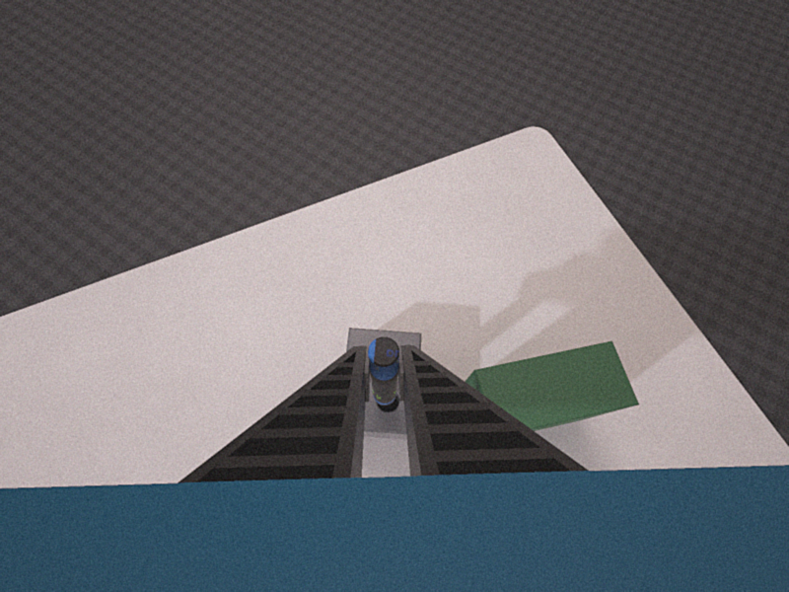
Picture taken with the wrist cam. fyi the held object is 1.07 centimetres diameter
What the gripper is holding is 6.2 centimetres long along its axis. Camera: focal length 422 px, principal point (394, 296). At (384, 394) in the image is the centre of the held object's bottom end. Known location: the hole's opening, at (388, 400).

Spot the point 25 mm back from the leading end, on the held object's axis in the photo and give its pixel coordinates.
(384, 380)
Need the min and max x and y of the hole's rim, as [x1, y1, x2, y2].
[376, 388, 399, 412]
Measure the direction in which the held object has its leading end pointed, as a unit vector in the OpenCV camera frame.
[-0.02, 0.44, 0.90]
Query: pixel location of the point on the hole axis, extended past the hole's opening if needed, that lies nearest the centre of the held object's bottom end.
(388, 397)
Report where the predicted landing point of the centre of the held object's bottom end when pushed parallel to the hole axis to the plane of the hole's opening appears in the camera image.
(384, 396)
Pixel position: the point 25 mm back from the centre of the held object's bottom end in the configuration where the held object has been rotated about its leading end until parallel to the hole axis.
(384, 384)
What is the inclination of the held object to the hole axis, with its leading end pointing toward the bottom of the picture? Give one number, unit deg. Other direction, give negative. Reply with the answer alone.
4
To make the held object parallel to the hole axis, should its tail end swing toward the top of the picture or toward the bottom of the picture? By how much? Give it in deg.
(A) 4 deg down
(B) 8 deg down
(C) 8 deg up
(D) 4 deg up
A
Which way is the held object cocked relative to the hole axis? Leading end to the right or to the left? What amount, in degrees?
0 deg
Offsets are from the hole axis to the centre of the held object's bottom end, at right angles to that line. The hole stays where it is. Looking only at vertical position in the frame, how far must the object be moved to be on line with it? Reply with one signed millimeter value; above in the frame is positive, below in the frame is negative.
-1.5 mm
